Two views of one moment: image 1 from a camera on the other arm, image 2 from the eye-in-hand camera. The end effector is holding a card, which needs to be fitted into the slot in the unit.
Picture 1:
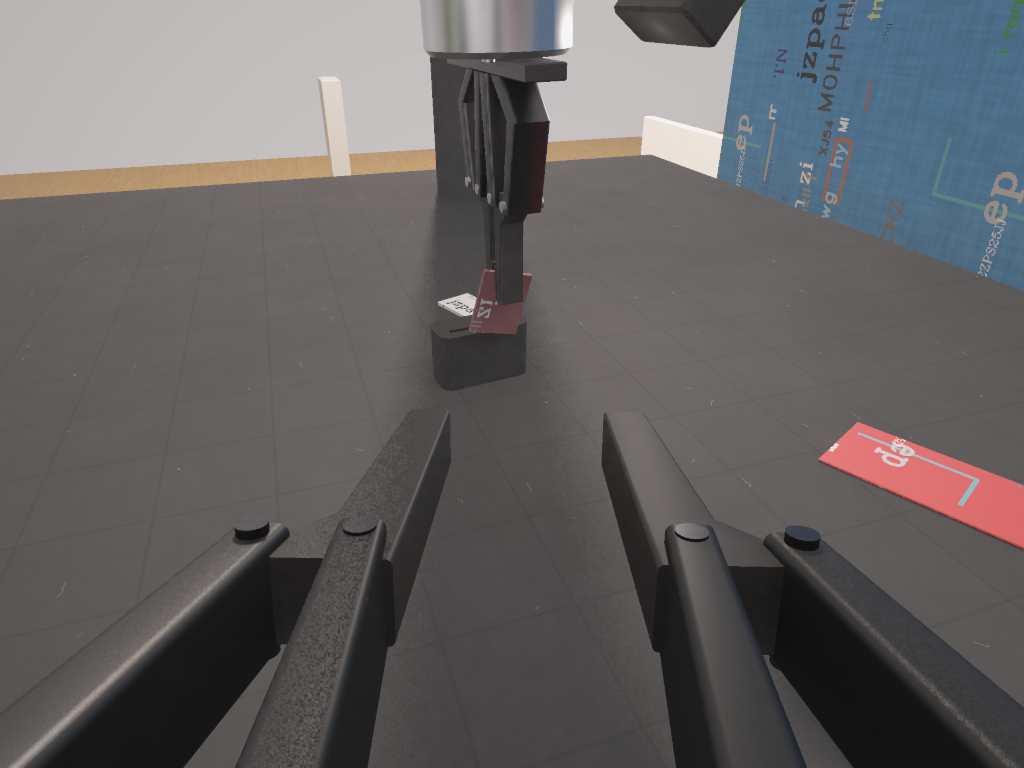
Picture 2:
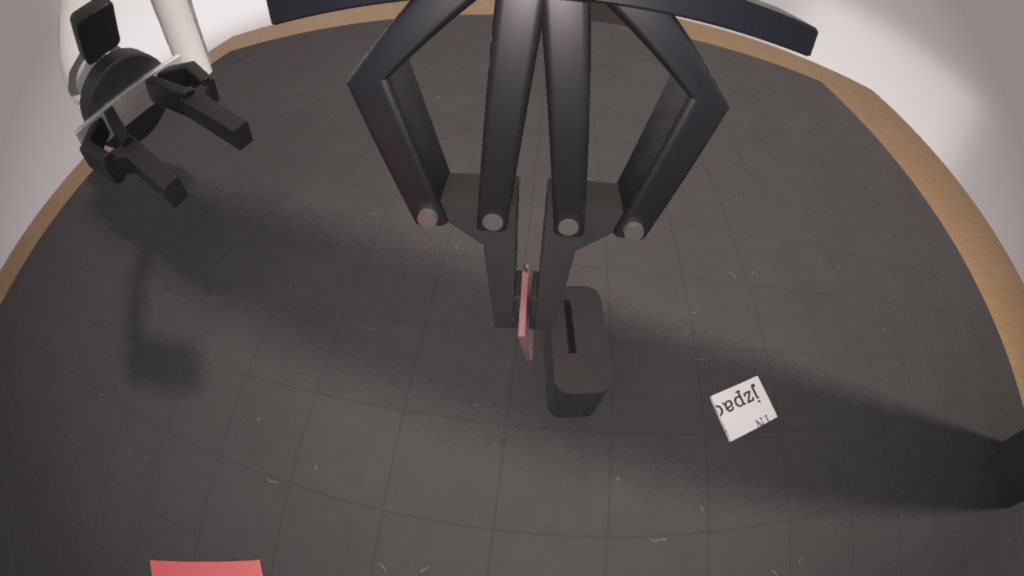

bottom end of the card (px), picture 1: (492, 332)
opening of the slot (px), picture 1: (472, 327)
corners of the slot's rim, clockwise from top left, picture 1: (448, 330), (493, 321), (496, 323), (450, 332)
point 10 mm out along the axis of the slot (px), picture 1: (472, 308)
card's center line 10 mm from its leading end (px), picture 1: (497, 314)
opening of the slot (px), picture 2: (569, 324)
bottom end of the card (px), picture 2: (530, 330)
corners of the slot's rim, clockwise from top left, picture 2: (563, 299), (570, 299), (576, 352), (568, 352)
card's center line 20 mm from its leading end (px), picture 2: (526, 312)
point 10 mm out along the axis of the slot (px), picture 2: (573, 311)
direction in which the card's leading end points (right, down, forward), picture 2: [0.11, 0.40, 0.91]
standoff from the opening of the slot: 0.3 cm
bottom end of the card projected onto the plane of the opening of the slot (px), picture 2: (530, 333)
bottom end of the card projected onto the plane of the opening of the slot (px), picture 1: (492, 337)
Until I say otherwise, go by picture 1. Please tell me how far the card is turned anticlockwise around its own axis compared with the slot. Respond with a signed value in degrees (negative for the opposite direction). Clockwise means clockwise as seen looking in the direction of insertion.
-5
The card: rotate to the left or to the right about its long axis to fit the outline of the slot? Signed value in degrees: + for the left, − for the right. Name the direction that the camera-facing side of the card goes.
-5
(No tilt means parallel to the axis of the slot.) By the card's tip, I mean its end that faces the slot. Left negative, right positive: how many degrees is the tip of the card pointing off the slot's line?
-14°
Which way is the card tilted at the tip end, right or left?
Left
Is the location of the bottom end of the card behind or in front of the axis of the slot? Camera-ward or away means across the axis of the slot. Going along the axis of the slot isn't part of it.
in front
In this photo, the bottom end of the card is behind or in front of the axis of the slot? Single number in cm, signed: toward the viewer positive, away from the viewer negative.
+1.3
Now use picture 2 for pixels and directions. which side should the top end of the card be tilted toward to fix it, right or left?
right
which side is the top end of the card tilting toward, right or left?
left
